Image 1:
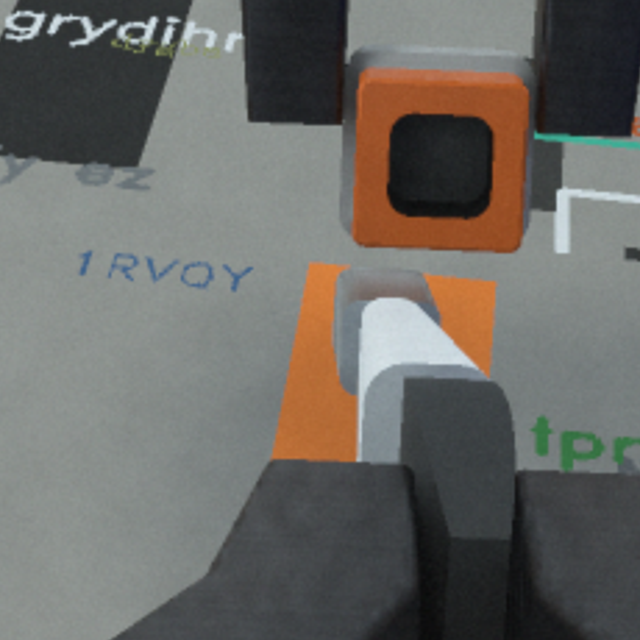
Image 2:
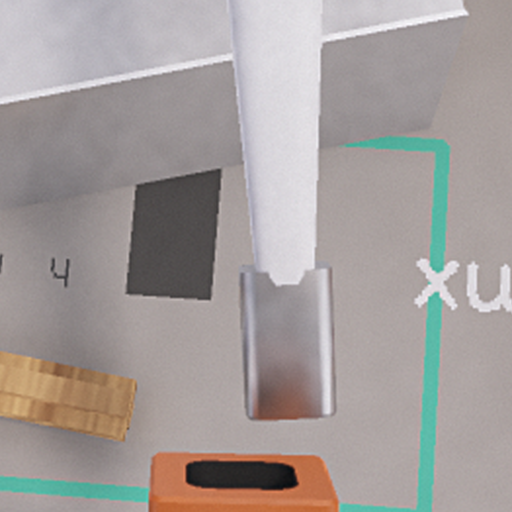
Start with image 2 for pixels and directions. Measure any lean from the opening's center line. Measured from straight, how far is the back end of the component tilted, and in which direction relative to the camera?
2°, away from the camera
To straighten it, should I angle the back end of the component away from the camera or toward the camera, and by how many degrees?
Toward the camera, 2 degrees
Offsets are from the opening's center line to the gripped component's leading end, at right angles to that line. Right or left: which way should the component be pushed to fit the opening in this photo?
It should be pushed to the left.
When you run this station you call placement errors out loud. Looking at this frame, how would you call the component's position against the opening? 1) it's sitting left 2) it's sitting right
2
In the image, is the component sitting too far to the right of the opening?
Yes
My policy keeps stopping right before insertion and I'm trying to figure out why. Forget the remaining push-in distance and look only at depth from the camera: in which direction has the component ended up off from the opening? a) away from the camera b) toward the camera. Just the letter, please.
a
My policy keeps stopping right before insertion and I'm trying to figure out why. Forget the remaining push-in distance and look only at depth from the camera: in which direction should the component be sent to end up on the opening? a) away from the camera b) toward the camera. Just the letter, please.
b
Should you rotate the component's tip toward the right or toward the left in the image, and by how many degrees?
Toward the left, 4°
